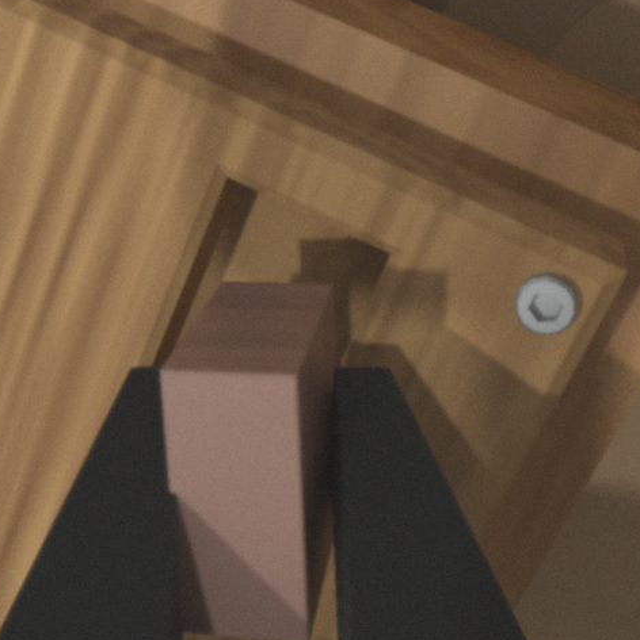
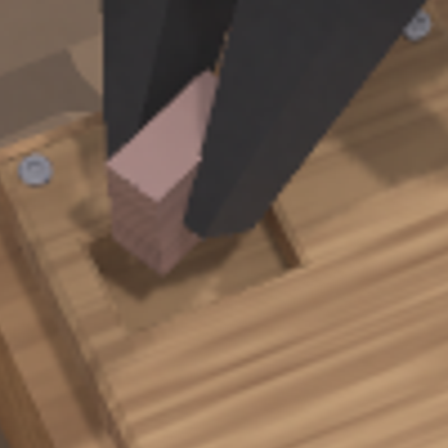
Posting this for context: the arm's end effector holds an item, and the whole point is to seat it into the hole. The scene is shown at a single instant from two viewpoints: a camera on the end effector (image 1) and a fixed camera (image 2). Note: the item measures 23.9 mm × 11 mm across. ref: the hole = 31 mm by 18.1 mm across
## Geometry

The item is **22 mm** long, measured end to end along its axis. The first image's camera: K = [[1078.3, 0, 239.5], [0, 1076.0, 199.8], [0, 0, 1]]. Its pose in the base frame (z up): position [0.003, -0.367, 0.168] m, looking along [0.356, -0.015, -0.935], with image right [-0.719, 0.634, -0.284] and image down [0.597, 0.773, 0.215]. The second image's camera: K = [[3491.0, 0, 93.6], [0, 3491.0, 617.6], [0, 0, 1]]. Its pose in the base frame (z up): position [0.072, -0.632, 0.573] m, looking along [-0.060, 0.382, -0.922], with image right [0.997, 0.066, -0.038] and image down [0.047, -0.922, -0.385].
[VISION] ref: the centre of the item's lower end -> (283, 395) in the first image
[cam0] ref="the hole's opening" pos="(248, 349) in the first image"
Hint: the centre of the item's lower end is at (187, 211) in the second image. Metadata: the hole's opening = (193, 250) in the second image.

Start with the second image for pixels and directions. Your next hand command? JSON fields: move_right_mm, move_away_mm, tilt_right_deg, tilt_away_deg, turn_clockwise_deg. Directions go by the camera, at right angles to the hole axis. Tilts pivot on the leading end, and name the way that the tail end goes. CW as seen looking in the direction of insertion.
{"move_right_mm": 0.8, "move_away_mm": -5.5, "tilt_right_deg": 2, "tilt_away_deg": -4, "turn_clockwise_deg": 25}
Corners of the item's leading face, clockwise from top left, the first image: (222, 280), (333, 282), (341, 506), (235, 499)
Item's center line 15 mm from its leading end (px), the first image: (252, 468)
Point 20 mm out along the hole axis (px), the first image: (183, 429)
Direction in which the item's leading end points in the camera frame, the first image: [0.21, -0.25, 0.94]
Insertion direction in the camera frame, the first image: [0.28, -0.21, 0.93]
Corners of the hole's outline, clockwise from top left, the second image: (85, 240), (257, 173), (302, 261), (128, 329)
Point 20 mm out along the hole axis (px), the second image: (191, 190)
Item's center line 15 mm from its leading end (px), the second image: (183, 159)
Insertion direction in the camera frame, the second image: [0.04, 0.38, 0.92]
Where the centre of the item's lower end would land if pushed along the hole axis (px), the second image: (187, 221)
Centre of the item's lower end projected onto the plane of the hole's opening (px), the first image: (290, 383)
